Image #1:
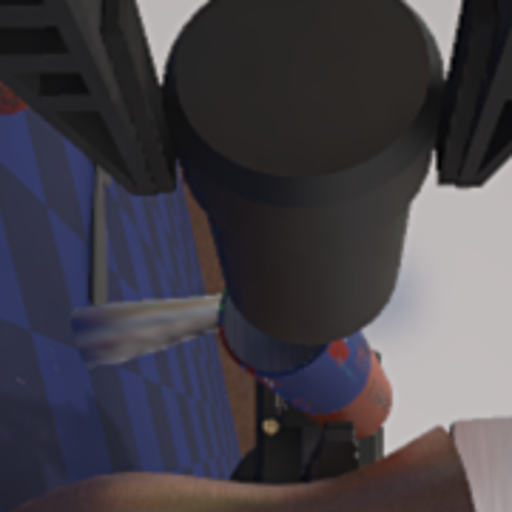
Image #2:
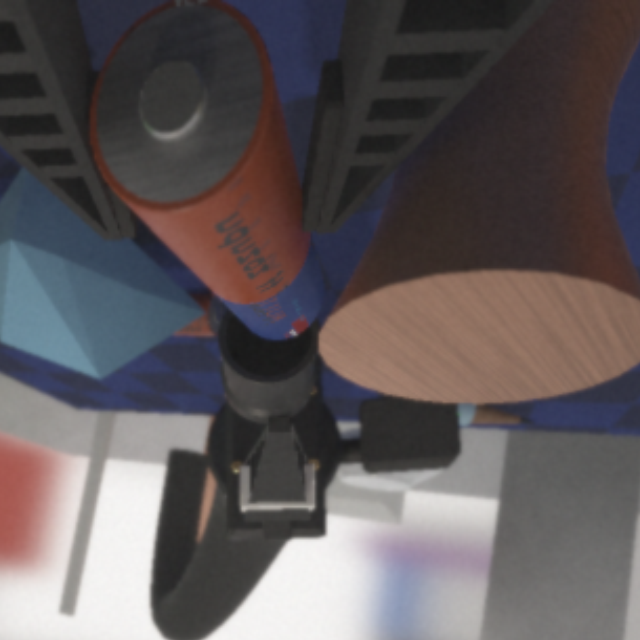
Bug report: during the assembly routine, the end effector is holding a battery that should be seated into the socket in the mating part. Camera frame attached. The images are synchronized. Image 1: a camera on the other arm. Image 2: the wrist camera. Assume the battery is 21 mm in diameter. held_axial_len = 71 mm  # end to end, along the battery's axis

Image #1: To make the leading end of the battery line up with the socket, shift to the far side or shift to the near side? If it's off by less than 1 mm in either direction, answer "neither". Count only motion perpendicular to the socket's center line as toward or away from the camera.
far side
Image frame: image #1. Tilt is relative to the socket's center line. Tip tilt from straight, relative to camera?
10.3° toward the camera.
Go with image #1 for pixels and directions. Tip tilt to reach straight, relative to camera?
10.3° away from the camera.
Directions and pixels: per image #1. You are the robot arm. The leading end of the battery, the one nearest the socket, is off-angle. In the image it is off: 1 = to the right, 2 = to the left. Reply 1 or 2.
2
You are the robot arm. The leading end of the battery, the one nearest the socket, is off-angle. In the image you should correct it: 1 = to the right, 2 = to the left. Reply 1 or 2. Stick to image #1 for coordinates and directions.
1
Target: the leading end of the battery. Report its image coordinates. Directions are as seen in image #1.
(277, 313)
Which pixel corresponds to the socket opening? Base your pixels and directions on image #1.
(310, 264)
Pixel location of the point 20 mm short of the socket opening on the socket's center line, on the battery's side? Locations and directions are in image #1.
(313, 331)
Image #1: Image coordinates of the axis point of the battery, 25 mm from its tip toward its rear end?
(313, 354)
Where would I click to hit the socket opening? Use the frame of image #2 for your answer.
(268, 334)
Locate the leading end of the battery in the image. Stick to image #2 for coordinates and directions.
(280, 295)
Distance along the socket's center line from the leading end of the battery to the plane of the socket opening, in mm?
8.8 mm
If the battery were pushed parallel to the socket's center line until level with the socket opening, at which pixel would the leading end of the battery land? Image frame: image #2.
(279, 313)
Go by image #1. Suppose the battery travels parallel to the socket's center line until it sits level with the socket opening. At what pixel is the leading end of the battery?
(272, 282)
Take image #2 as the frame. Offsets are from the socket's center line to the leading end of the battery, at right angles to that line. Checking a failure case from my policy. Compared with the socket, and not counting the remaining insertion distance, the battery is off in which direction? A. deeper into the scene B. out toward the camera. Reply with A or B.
A
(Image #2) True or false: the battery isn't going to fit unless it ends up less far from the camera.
True
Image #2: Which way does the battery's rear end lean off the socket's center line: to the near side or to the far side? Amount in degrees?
13.4° to the near side
